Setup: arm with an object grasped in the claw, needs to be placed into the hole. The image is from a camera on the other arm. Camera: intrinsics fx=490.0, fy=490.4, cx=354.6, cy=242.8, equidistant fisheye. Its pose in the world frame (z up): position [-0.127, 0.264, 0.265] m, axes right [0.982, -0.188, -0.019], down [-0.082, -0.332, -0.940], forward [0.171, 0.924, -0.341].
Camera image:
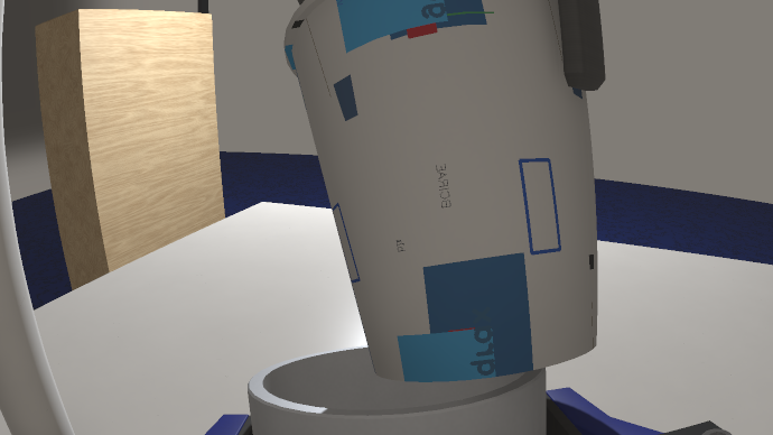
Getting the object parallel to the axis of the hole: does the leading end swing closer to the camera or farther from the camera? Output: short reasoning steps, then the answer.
If it were straight, the object would be seen about 77° from end-on
It's seen about 81° from end-on
Its rear end leans 81 - 77 = 4° farther from the camera, so its leading end points closer to the camera
So: farther
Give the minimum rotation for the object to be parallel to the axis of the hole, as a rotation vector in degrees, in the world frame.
[5, 2, -1]
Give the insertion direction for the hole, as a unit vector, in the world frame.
[-0.01, -0.37, -0.93]
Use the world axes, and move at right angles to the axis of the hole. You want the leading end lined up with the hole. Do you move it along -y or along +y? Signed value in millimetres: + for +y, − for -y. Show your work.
Move right ≈ -18.2 mm, along [0.95, -0.30, 0.11]
Move farther from the camera ≈ 3.9 mm, along [0.32, 0.88, -0.36]
y: -18.2 × -0.3 + 3.9 × 0.88 = 8.9 mm
So: 8.9
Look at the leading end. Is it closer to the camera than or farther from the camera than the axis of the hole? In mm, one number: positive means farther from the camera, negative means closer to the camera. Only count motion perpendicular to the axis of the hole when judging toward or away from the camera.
-3.9
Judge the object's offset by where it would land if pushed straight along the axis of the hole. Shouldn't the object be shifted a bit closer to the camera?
No
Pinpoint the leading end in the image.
(485,356)
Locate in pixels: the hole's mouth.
(395,368)
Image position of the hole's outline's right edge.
(527,358)
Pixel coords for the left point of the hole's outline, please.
(269,372)
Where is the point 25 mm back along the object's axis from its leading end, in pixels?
(469,229)
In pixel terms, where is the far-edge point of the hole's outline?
(403,344)
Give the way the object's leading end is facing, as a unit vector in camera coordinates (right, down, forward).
[0.12, 0.99, -0.11]
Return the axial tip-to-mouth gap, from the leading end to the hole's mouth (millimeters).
2.1
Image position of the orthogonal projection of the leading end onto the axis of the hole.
(395,358)
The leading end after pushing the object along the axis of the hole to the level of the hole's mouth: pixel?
(486,366)
